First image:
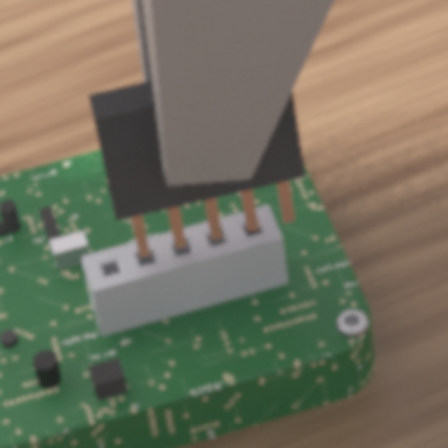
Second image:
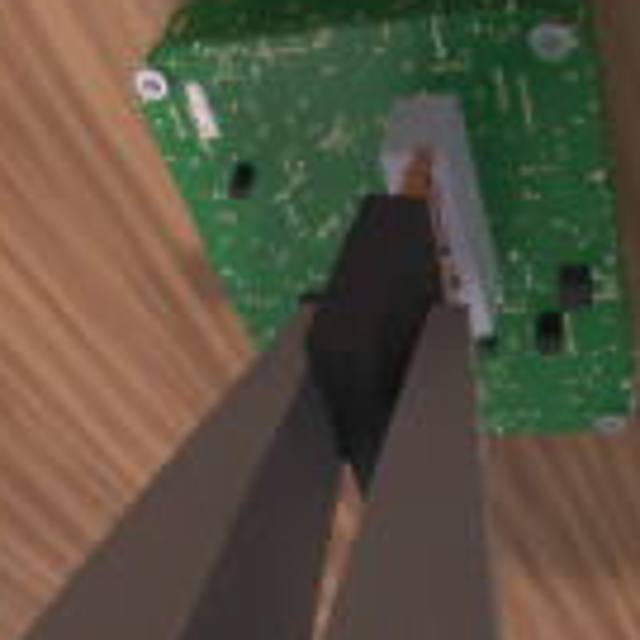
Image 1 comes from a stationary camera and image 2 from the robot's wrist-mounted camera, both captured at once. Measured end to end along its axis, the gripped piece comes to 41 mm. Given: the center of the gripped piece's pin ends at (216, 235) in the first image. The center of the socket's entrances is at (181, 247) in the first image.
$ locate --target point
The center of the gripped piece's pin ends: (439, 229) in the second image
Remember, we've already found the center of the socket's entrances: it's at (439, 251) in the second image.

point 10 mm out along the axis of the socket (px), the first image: (176, 215)
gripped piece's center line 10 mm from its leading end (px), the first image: (210, 200)
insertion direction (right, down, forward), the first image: [0.11, 0.77, 0.63]
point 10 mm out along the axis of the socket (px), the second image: (431, 296)
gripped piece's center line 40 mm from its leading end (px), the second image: (370, 437)
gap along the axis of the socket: 2.8 mm
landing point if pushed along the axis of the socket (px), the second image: (442, 217)
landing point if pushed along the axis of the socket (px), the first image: (217, 244)

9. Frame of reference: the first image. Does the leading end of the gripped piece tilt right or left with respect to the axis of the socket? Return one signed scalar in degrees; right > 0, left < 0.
+2

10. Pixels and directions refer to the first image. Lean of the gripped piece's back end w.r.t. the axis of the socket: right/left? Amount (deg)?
left, 2 deg

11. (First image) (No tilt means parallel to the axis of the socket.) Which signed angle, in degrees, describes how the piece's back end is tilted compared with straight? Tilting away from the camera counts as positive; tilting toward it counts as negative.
+7°

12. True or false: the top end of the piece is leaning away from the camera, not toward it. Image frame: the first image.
True

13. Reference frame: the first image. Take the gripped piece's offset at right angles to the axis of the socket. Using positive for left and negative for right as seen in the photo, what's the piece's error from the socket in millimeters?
-7.8 mm

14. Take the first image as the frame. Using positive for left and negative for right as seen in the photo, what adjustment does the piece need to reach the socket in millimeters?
+7.8 mm

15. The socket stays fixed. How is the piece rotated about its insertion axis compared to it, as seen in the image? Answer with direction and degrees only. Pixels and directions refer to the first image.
clockwise 4 degrees

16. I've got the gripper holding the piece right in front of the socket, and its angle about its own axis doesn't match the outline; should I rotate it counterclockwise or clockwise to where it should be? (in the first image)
Rotate it 4° counterclockwise.
